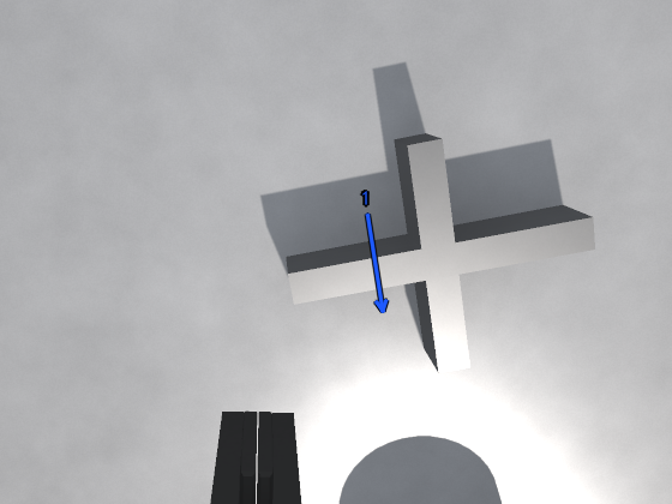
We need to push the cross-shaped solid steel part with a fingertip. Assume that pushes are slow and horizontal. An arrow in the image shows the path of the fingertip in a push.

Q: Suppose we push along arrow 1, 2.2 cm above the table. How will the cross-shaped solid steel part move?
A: It slides, and turns counterclockwise by about 35° (seen from above).
